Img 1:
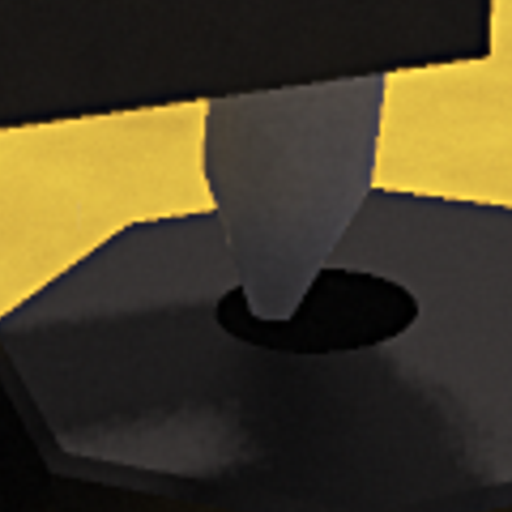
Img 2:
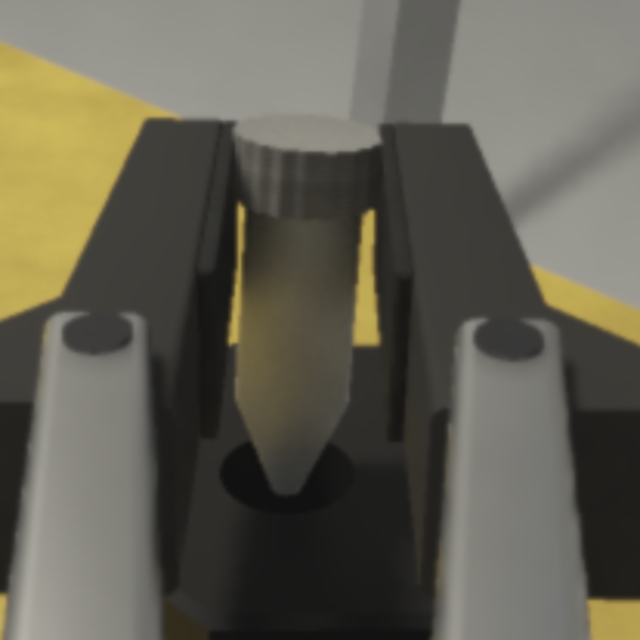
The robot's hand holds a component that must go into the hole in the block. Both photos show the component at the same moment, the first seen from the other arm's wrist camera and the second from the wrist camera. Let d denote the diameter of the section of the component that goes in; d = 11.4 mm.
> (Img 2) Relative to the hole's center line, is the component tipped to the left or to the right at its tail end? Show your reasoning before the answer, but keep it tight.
Tip at (286, 488)
30 mm back along its center line: (303, 209)
If it were straight, that would be at (289, 223)
The difference has a component of 14.9 px to the right
At about 10.65 px/mm, that's 14.9 / 10.65 = 1.4 mm
Its tail end leans asin(1.4 / 30) = 3° that way, so its tip points to the left
So: Right
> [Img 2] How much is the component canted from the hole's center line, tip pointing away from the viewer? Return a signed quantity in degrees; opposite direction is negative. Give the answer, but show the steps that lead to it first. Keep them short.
If it were straight, the component would be seen about 53° from end-on
It's seen about 61° from end-on
Its tail end leans 61 - 53 = 8° away from the viewer, so its tip points toward the viewer
So: -8
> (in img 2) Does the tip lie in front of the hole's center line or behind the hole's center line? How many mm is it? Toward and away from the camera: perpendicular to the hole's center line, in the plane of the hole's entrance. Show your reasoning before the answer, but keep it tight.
Img 2: tip at (286, 488), hole at (287, 471)
Img 1: tip at (271, 311), hole at (316, 309)
Let g be the gap along the axis, d the offset away from img 2's camera, and s the offset to the right in img 2
s ≈ -0.1 mm
In img 2 it looks -1.7 mm out along the axis: 0.81 g + 0.59 d = -1.7
In img 1 it looks -3.1 mm across the axis (right is positive): 0.94 d + 0.35 s = -3.1
Solving: g = 0.3 mm, d = -3.3 mm
So: In front, 3.3 mm
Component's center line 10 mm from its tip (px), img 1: (286, 175)
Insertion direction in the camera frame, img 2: [-0.03, 0.90, 0.43]
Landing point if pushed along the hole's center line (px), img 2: (285, 491)
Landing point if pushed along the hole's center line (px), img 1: (271, 316)
